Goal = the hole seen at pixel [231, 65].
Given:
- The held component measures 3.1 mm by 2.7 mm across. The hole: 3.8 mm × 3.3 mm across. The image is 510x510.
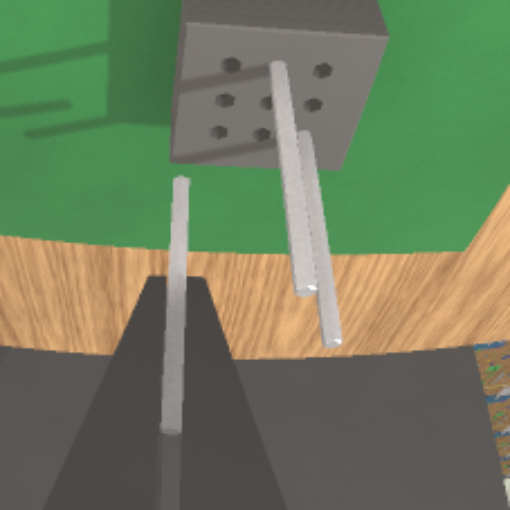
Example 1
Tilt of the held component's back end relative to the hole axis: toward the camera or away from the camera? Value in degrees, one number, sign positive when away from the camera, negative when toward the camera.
-4
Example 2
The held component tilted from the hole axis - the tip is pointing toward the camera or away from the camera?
away
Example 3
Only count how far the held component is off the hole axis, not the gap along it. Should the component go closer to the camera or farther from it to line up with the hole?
Closer
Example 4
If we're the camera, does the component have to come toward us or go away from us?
toward us
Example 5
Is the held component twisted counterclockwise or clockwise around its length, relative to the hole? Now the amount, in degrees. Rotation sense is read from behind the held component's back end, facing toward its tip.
Can't tell exactly from this view: probably between 23° clockwise and 15° counterclockwise. I'd look again from closer, or from another side.
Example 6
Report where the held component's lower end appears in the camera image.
[181, 180]
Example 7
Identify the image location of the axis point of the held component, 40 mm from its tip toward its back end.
[172, 394]
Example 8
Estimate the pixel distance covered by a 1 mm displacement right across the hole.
6.0
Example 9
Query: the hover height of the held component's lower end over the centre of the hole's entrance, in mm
10.3 mm
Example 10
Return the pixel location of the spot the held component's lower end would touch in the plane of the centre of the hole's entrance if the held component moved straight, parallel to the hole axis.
[182, 136]
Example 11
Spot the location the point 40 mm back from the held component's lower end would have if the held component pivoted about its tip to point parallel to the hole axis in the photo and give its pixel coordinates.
[179, 400]
